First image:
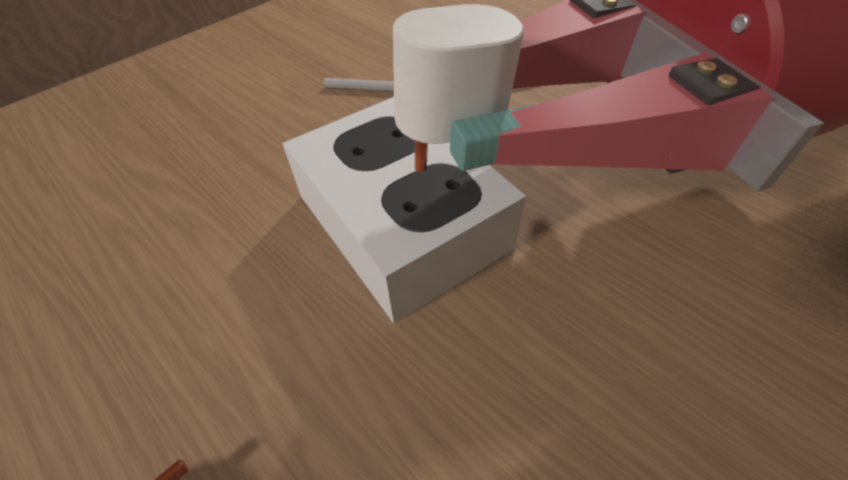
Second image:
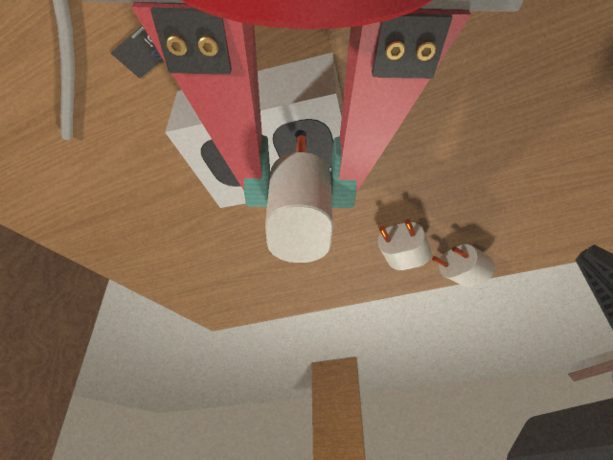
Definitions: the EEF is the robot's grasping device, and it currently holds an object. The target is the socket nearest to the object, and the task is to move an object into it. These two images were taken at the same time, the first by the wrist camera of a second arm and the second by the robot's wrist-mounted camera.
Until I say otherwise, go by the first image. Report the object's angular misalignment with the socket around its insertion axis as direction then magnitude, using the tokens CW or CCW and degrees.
CW 16
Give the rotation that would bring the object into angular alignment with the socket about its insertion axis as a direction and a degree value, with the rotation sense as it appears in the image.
anticlockwise 16 deg
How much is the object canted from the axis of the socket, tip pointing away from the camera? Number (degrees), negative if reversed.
-3
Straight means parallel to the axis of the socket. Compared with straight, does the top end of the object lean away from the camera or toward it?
away
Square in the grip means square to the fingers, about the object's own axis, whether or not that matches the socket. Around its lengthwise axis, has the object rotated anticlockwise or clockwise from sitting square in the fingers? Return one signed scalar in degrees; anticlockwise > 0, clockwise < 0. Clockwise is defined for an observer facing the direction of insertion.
0
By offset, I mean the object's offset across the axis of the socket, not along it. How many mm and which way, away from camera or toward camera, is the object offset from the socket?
4.3 mm away from the camera.
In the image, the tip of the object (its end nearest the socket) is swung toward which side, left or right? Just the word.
left
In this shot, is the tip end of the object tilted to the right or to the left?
It's tilted to the left.
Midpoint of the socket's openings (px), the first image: (431, 195)
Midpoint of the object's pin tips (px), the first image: (446, 164)
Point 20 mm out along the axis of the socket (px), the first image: (430, 152)
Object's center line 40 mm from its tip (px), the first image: (456, 53)
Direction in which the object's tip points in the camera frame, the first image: [-0.04, 0.66, 0.75]
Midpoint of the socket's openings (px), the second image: (305, 149)
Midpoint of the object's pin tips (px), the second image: (301, 155)
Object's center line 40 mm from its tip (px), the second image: (299, 221)
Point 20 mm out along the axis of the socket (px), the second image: (305, 179)
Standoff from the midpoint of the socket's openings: 11.1 mm
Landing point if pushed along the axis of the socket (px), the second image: (301, 139)
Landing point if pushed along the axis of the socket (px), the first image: (445, 186)
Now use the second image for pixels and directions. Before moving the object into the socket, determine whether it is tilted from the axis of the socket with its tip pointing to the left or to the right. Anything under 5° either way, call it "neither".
neither
